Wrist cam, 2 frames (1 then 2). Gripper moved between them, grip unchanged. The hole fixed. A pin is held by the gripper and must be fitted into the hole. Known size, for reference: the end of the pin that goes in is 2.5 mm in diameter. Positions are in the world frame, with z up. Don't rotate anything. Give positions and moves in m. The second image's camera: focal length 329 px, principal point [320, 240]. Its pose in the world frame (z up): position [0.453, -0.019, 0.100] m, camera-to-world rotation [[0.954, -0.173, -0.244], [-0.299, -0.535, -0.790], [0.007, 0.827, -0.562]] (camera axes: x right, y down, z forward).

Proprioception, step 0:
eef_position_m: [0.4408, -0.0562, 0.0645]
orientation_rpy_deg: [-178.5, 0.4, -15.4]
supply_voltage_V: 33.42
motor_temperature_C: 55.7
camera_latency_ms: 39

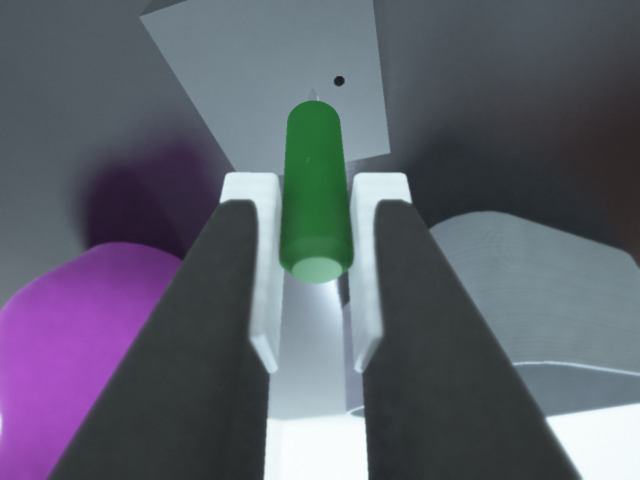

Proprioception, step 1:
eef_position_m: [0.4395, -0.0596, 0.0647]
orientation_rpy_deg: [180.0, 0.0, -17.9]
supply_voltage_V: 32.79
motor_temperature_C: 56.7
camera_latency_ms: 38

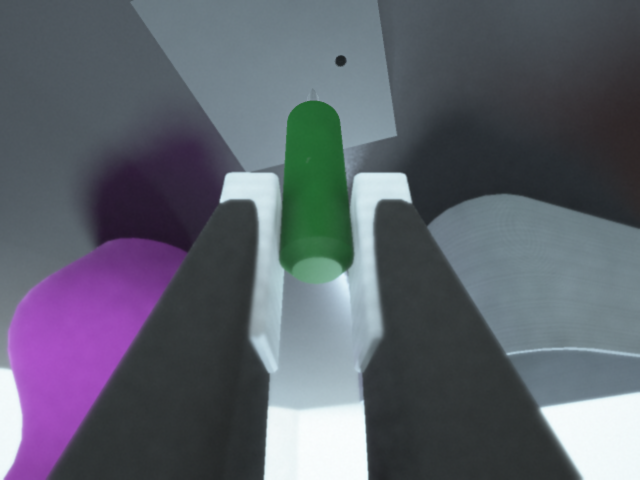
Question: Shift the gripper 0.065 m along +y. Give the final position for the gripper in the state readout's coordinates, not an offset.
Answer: [0.4395, 0.0054, 0.0647]

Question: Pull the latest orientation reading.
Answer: [180.0, 0.0, -17.9]

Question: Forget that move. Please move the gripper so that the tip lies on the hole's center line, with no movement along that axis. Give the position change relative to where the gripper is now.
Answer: [0.0068, -0.0024, 0.0000]

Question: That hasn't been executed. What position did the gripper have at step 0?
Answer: [0.4408, -0.0562, 0.0645]
